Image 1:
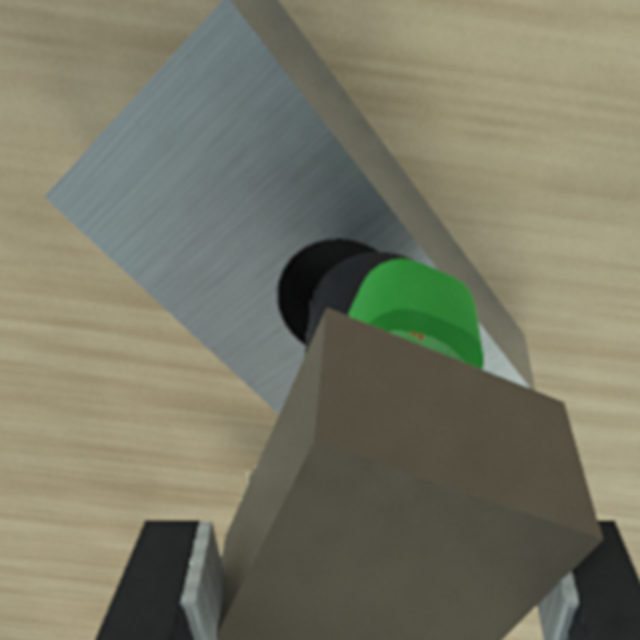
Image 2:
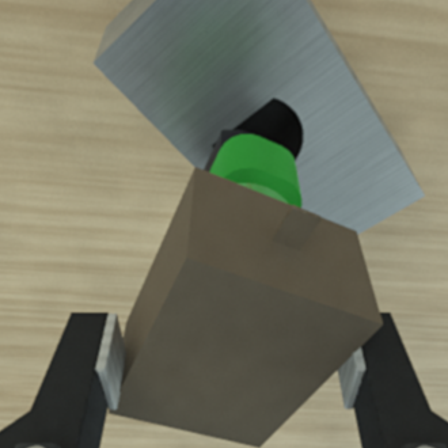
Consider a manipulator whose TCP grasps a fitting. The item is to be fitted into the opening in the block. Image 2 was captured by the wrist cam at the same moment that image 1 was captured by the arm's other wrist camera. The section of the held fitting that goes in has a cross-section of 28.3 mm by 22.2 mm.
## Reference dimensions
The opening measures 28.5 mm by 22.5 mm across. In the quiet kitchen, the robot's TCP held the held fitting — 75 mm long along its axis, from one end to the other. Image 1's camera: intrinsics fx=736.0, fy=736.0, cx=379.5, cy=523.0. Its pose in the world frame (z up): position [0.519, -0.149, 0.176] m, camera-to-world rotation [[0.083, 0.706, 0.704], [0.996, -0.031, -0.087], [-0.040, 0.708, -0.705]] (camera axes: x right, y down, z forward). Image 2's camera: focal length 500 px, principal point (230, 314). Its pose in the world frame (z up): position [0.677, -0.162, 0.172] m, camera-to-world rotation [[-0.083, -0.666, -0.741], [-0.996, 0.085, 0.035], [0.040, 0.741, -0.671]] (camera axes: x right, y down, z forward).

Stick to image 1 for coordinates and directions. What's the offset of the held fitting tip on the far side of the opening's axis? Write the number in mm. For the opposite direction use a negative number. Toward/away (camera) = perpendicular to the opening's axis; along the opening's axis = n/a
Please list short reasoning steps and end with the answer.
Image 1: tip at (379, 314), opening at (341, 302)
Image 2: tip at (230, 171), opening at (257, 141)
Let g be the gap along the axis, d the offset away from image 1's camera, and s the offset to the right in image 1
s ≈ 8.4 mm
In image 1 it looks 1.1 mm out along the axis: 0.48 g + 0.87 d - 0.04 s = 1.1
In image 2 it looks 7.2 mm out along the axis: 0.49 g - 0.83 d - 0.26 s = 7.2
Solving: g = 11.3 mm, d = -4.6 mm
=> -4.6

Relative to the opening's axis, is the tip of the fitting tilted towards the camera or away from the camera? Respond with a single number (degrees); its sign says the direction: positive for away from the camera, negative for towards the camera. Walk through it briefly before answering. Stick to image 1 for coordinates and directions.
Tip at (379, 314)
50 mm back along its center line: (379, 482)
If it were straight, that would be at (367, 476)
The difference has a component of 4.4 px away from the camera
At about 4.76 px/mm, that's 4.4 / 4.76 = 0.9 mm
Its rear end leans asin(0.9 / 50) = 1° that way, so its tip points towards the camera
=> -1

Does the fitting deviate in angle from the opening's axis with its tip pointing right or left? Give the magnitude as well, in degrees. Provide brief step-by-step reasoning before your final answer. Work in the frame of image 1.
Tip at (379, 314)
50 mm back along its center line: (379, 482)
If it were straight, that would be at (367, 476)
The difference has a component of 13.4 px right
At about 6.35 px/mm, that's 13.4 / 6.35 = 2.1 mm
Its rear end leans asin(2.1 / 50) = 2° that way, so its tip points left
=> 2° left

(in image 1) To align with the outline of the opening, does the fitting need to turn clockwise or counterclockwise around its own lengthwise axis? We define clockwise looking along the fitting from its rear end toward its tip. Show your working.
Across its tip, its midline runs from (331, 295) to (425, 333)
Matched to the opening, that would run from (346, 277) to (410, 349)
So it's rolled about 27° counterclockwise
=> Clockwise
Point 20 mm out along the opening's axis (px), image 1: (333, 351)
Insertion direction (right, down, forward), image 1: [0.04, -0.71, 0.71]
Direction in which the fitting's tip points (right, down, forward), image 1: [0.00, -0.73, 0.69]
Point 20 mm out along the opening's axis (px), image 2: (263, 177)
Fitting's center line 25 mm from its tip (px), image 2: (231, 221)
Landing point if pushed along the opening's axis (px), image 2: (229, 152)
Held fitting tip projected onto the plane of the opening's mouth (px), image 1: (381, 287)

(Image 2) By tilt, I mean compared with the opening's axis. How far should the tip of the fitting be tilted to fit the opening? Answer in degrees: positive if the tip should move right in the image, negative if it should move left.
-2°

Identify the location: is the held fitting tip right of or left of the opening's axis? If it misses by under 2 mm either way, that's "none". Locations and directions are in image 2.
Left
